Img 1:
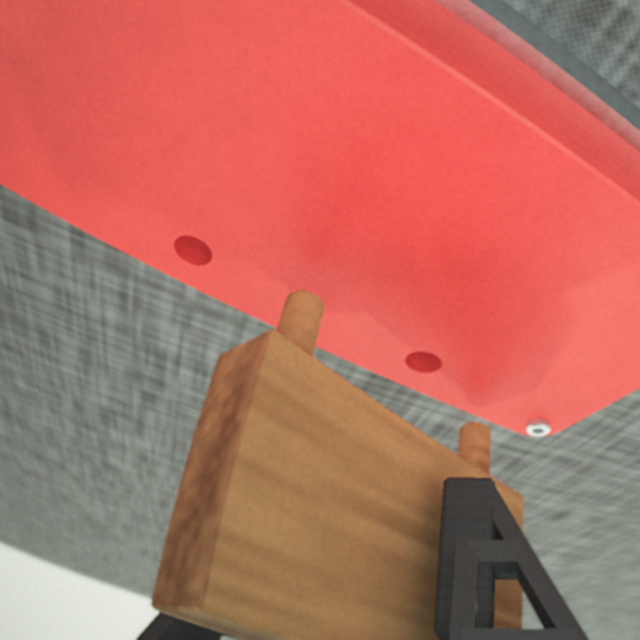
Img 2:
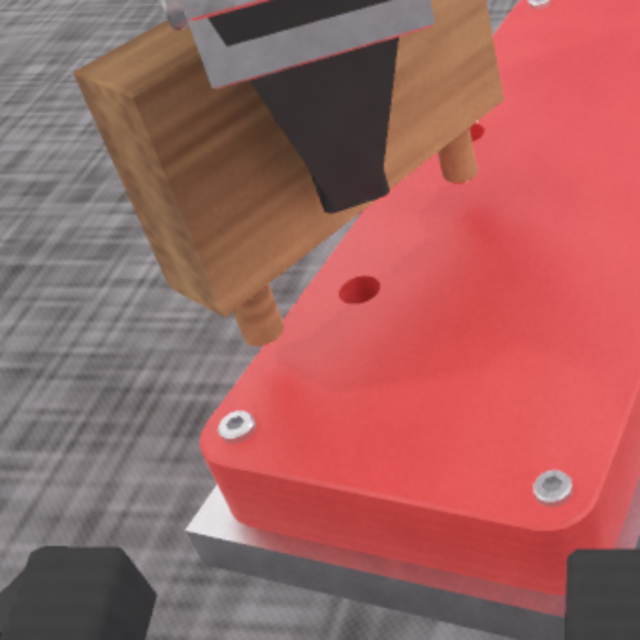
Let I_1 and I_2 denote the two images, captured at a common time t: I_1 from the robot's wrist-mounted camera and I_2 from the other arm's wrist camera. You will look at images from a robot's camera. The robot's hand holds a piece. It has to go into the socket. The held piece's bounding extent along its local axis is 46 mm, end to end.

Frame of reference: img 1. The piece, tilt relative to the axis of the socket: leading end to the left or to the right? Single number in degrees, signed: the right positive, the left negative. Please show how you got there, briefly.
Leading end at (400, 373)
30 mm back along its center line: (377, 553)
If it were straight, that would be at (377, 553)
The difference has a component of 0.0 px to the left
At about 7.27 px/mm, that's 0.0 / 7.27 = 0.0 mm
Its tail end leans asin(0.0 / 30) = 0° that way
=> 0
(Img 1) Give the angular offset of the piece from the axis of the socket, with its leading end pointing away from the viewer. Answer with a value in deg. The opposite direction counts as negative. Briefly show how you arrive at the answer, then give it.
Leading end at (400, 373)
30 mm back along its center line: (377, 553)
If it were straight, that would be at (377, 553)
The difference has a component of 0.0 px toward the viewer
At about 2.04 px/mm, that's 0.0 / 2.04 = 0.0 mm
Its tail end leans asin(0.0 / 30) = 0° that way
=> 0
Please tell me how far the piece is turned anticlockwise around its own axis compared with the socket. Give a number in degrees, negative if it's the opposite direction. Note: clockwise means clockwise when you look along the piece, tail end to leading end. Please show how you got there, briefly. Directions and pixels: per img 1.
Across its leading end, its midline runs from (292, 289) to (483, 434)
Matched to the socket, that would run from (266, 311) to (514, 421)
So it's rolled about 18° clockwise
=> -18
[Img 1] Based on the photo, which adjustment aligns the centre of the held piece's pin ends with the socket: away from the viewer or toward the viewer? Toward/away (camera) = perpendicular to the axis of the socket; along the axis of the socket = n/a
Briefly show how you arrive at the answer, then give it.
Img 1: leading end at (400, 373), socket at (312, 310)
Img 2: leading end at (370, 248), socket at (417, 205)
Let g be the gap along the axis, d the offset away from img 1's camera, and s the offset to the right in img 1
s ≈ 15.7 mm
In img 1 it looks 5.9 mm out along the axis: 0.8 g + 0.59 d - 0.06 s = 5.9
In img 2 it looks -8.6 mm across the axis (right is positive): -0.98 d - 0.21 s = -8.6
Solving: g = 4.6 mm, d = 5.4 mm
=> toward
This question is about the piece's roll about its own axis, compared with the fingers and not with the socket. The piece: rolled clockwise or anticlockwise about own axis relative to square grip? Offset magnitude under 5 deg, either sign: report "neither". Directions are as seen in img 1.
anticlockwise
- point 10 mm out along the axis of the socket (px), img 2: (405, 156)
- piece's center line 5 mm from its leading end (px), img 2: (362, 223)
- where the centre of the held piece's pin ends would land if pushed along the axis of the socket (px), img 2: (376, 271)
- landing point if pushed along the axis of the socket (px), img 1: (403, 350)
